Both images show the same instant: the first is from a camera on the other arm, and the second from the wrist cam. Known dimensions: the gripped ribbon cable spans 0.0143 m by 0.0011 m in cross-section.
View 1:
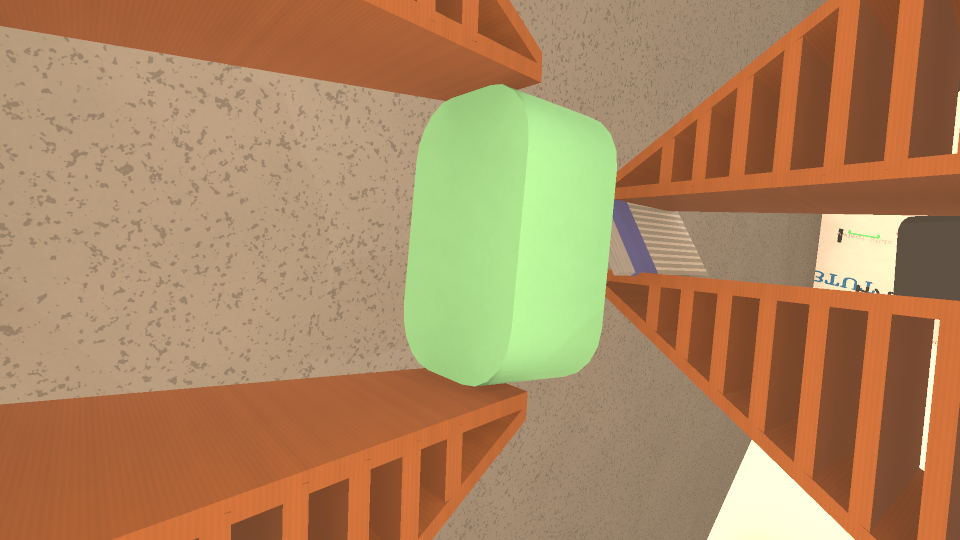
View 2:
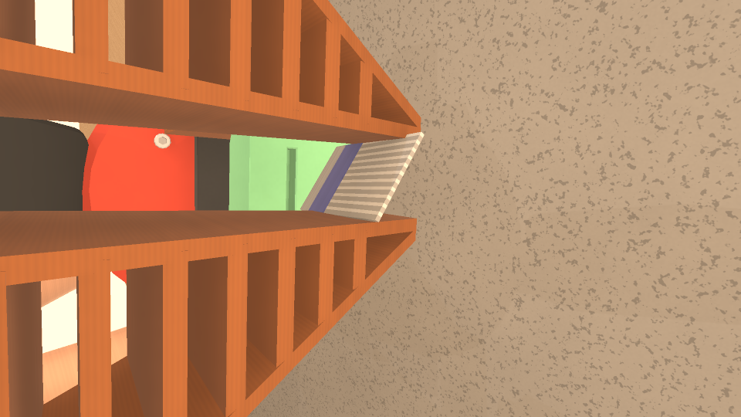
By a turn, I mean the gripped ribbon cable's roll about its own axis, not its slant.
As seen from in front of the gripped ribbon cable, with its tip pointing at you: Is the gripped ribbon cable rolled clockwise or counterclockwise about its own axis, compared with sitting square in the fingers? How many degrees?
31° counterclockwise
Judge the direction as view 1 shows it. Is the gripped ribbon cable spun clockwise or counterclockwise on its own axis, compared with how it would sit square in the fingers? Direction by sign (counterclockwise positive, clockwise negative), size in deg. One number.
31
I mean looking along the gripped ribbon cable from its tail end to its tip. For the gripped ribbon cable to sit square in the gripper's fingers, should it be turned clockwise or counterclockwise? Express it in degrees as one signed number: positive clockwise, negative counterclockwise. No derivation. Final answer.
-31
